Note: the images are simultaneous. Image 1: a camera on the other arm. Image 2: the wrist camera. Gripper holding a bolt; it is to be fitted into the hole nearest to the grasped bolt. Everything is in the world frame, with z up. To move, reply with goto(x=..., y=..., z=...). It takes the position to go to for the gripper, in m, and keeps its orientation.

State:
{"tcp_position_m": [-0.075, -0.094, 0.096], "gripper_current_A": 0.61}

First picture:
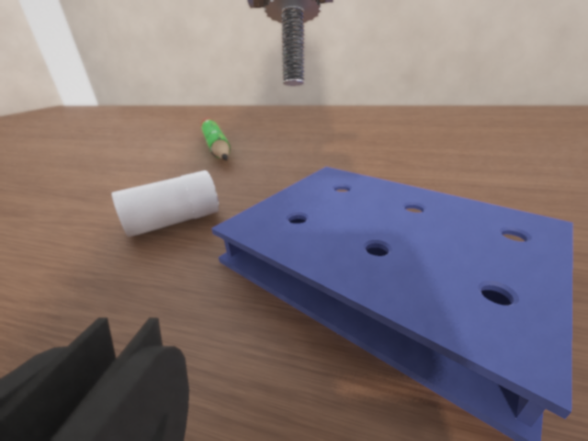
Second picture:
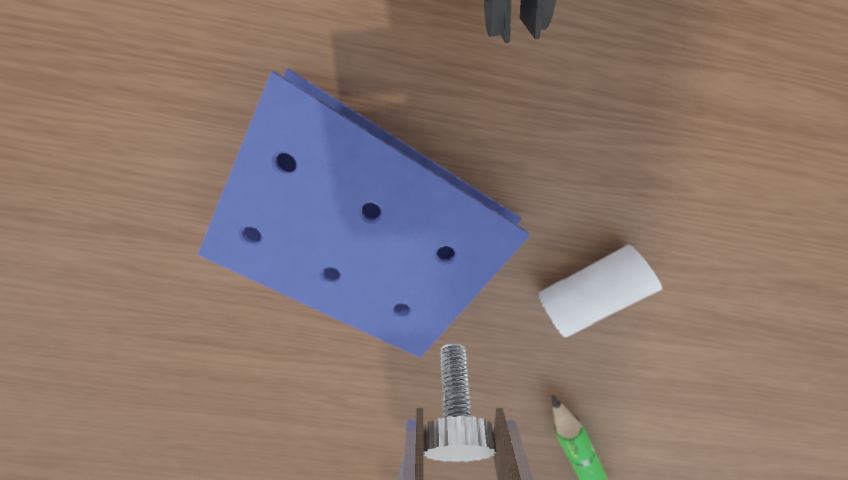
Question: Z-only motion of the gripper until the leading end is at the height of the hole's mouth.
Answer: goto(x=-0.075, y=-0.094, z=0.042)

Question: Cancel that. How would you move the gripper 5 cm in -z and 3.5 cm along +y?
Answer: goto(x=-0.075, y=-0.059, z=0.046)
